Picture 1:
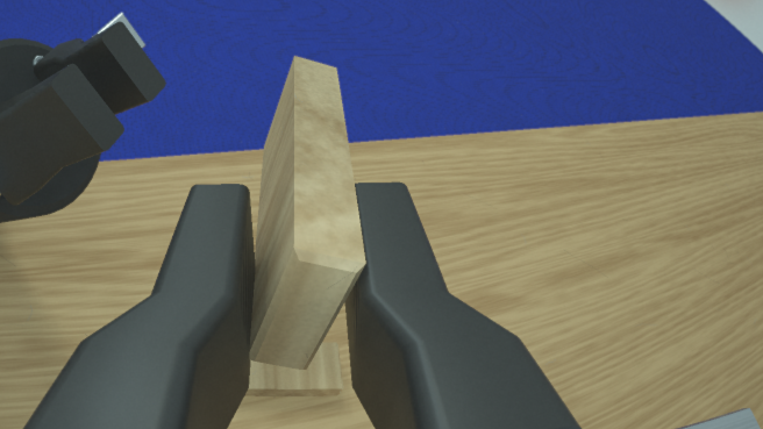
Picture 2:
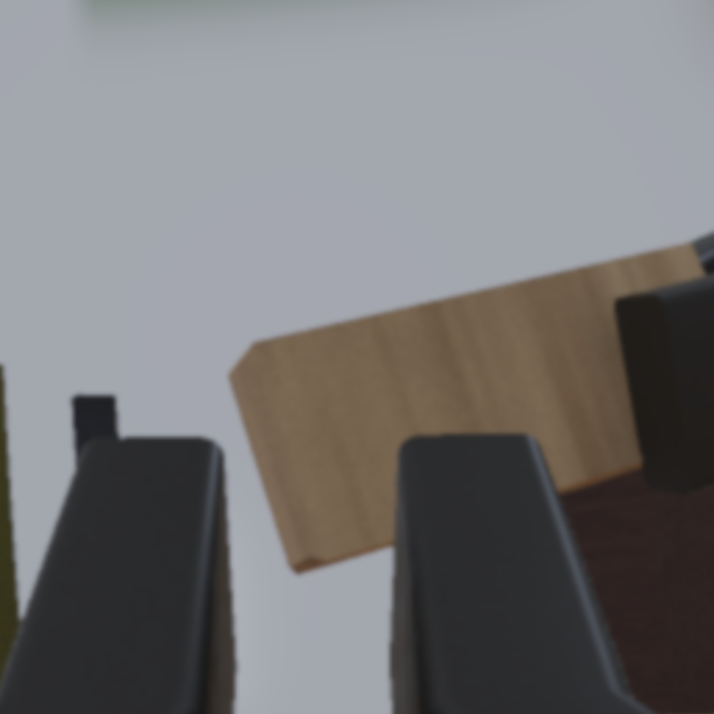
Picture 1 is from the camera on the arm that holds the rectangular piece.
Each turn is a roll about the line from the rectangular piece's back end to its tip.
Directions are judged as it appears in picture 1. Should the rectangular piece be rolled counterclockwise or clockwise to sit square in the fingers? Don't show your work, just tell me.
counterclockwise
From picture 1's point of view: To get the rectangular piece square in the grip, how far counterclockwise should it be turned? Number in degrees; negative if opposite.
+17.8
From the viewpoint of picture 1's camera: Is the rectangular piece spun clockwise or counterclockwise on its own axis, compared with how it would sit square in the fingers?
clockwise
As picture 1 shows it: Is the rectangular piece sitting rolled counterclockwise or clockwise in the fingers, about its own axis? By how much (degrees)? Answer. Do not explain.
17.8° clockwise
